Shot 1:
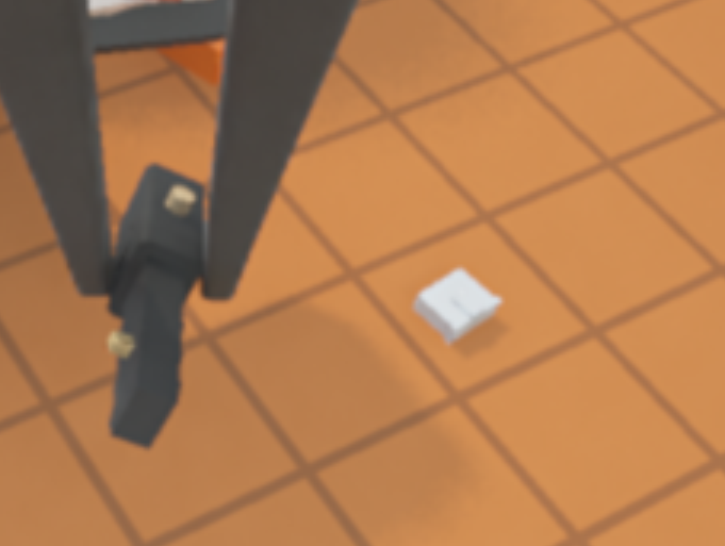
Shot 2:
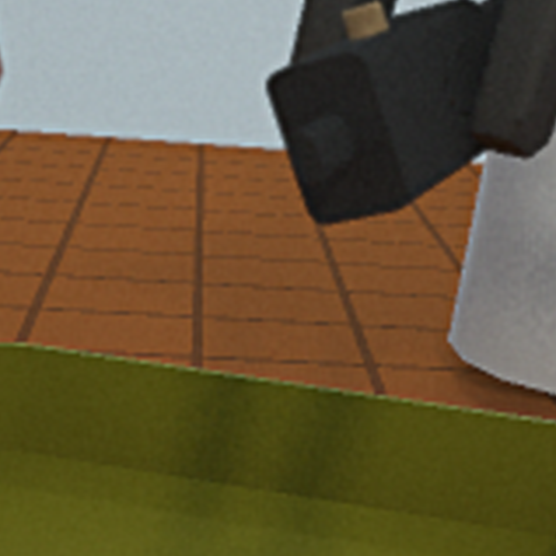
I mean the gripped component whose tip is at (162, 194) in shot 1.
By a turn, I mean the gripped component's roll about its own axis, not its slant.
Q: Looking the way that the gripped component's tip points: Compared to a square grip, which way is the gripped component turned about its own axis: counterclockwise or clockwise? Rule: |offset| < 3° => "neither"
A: Clockwise
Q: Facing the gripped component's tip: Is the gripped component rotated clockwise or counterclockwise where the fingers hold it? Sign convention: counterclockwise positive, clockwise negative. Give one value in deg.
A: +23
